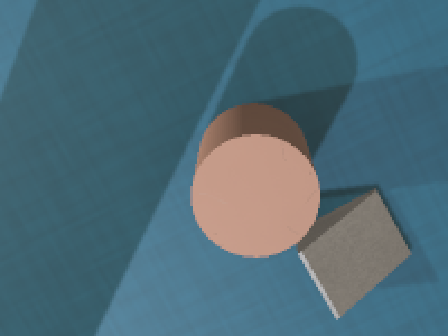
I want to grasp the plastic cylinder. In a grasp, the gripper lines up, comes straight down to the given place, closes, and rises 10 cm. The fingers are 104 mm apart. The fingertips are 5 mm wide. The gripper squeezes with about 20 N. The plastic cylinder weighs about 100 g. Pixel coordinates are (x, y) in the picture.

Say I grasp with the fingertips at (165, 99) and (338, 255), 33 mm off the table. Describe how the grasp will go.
It's held firmly, and lifts cleanly.
